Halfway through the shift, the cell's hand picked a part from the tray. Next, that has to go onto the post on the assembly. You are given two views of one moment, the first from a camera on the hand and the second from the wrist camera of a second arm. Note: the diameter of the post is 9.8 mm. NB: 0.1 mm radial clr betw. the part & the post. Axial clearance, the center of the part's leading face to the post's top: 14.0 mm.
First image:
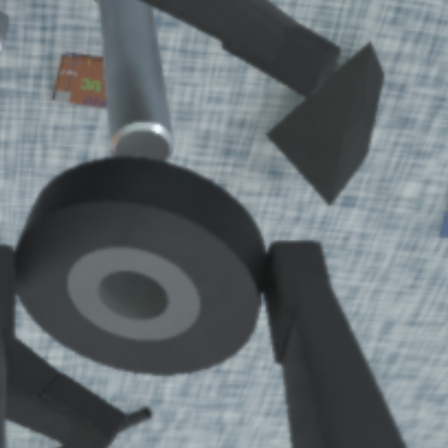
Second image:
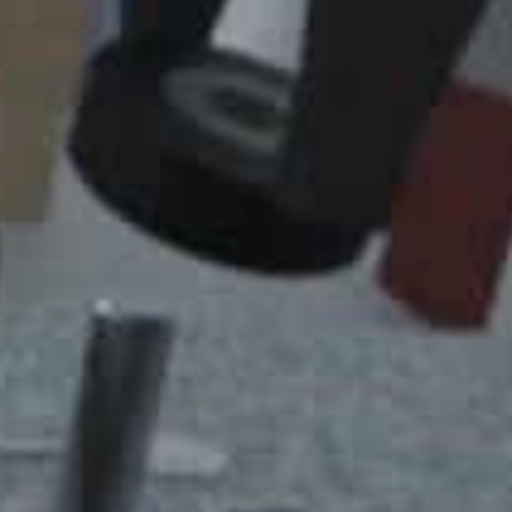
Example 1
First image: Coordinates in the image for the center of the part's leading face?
(147, 246)
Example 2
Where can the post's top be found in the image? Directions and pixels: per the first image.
(142, 150)
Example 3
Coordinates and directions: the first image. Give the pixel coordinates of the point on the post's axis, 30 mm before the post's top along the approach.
(157, 298)
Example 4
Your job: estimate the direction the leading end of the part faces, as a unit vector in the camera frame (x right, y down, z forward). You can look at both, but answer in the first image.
[0.27, -0.77, 0.58]
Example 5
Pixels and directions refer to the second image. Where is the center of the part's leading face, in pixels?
(217, 187)
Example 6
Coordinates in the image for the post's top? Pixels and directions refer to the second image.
(138, 302)
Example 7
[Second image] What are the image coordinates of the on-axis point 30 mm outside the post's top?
(195, 37)
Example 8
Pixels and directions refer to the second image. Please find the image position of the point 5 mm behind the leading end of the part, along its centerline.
(233, 148)
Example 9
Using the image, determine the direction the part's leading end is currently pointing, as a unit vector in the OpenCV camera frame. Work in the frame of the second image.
[-0.31, 0.77, 0.56]
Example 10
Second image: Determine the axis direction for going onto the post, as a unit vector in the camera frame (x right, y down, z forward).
[-0.20, 0.91, 0.36]
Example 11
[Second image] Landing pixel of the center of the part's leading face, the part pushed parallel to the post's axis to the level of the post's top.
(191, 305)
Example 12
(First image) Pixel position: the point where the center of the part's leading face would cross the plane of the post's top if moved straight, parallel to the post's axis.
(141, 183)
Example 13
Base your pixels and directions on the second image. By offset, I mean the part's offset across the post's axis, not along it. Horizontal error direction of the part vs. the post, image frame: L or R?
R
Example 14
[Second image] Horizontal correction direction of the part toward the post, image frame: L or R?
L
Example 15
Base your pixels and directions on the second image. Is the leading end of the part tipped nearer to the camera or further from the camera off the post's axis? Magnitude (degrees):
Further, 13°
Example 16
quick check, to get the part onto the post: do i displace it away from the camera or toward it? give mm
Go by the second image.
toward the camera, 3.1 mm
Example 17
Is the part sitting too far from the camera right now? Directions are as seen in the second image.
Yes
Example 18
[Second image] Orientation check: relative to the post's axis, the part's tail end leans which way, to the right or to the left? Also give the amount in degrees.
Right, 8°
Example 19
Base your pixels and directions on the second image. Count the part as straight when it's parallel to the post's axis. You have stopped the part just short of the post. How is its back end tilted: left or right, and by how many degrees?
Right, 8°
